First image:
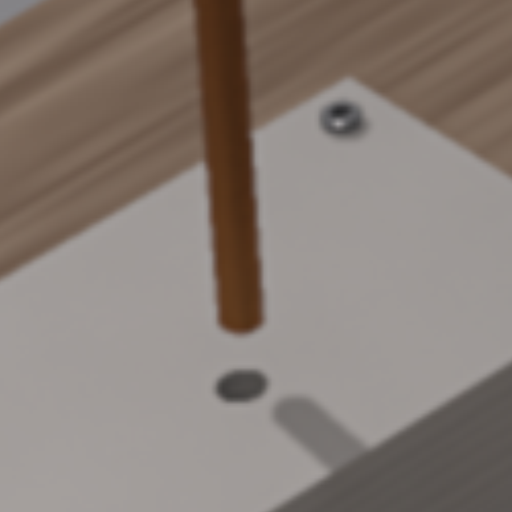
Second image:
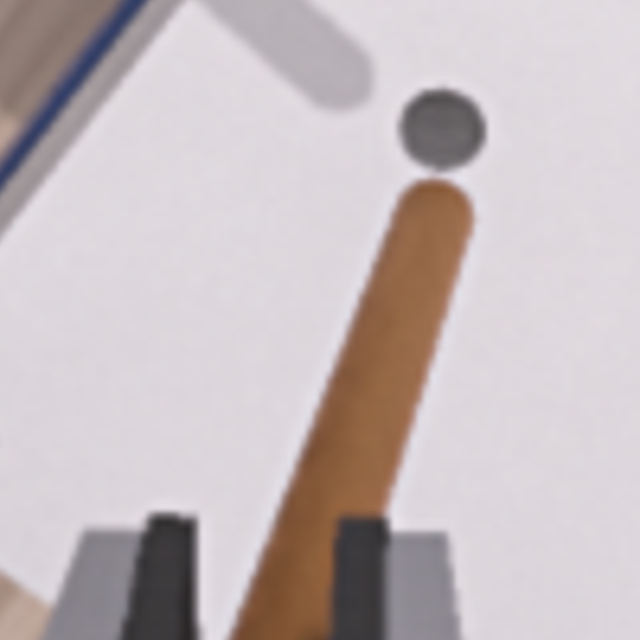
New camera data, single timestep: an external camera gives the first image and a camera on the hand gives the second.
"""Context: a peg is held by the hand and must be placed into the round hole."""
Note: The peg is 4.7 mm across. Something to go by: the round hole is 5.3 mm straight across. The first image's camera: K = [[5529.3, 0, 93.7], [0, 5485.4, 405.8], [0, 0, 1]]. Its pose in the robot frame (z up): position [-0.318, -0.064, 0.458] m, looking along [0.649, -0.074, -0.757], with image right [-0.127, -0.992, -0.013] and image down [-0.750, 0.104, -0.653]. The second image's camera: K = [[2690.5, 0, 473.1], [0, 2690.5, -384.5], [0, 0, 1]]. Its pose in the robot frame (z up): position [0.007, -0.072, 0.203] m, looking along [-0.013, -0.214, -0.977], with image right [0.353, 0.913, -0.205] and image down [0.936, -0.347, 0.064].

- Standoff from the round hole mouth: 6 mm
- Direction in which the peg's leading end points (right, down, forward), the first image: [0.07, 0.74, 0.67]
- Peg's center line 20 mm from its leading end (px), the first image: [230, 166]
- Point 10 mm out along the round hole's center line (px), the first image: [228, 307]
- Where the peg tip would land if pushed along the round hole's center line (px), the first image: [249, 369]
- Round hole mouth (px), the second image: [442, 130]
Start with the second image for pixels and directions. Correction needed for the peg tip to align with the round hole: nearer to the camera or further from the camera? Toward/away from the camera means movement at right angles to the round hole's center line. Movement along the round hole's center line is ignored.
Nearer
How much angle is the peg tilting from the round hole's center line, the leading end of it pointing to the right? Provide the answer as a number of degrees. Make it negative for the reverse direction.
5
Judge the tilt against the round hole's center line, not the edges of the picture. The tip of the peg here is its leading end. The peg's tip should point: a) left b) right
a
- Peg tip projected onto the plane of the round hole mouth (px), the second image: [440, 171]
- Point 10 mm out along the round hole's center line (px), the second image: [433, 199]
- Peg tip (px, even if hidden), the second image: [435, 212]
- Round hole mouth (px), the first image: [241, 385]
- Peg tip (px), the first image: [241, 322]
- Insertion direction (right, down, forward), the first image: [0.14, 0.76, 0.63]
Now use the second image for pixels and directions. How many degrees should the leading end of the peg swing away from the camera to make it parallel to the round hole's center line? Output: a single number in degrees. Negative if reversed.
-1
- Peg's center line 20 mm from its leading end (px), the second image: [382, 366]
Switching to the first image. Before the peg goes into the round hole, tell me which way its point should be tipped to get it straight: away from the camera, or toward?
Toward
